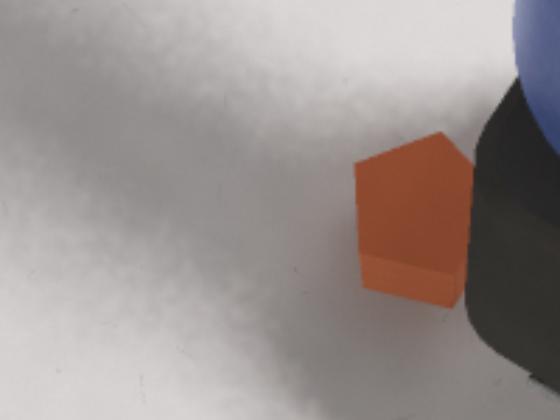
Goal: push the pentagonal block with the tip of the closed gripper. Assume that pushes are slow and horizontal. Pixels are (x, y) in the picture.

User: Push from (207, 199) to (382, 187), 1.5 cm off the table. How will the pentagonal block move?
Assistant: It slides, and turns clockwise by about 35° (seen from above).
